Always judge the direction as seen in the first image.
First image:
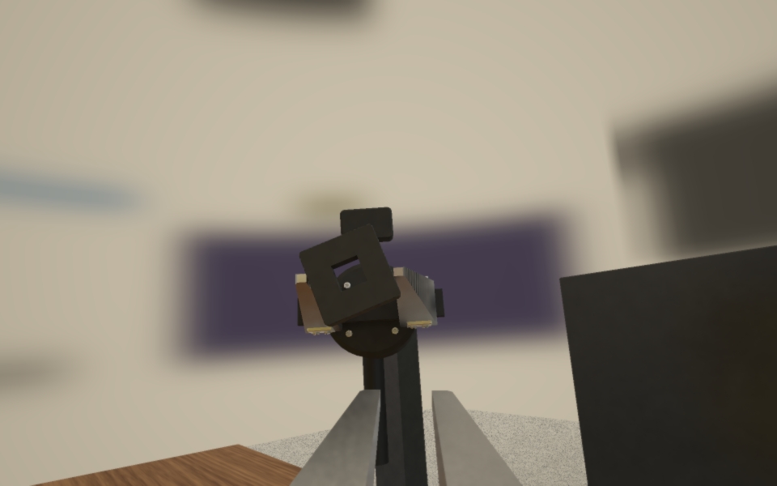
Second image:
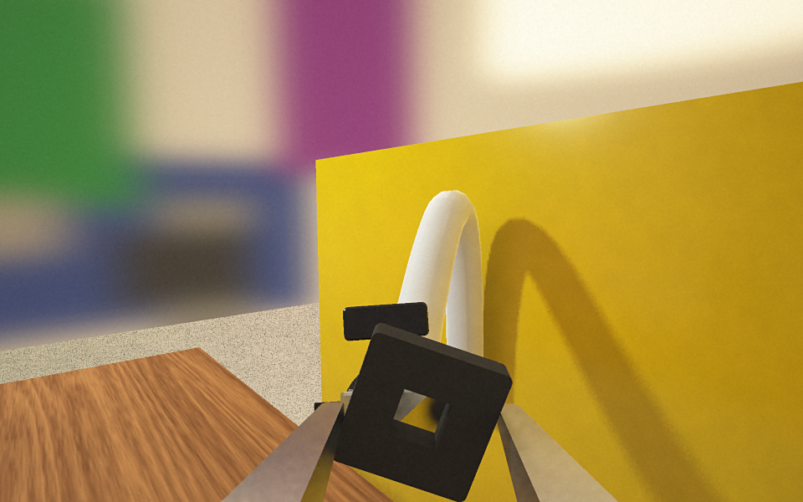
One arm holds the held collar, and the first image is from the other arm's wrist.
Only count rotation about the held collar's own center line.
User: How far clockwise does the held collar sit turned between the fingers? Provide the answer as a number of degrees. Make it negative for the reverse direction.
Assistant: -19
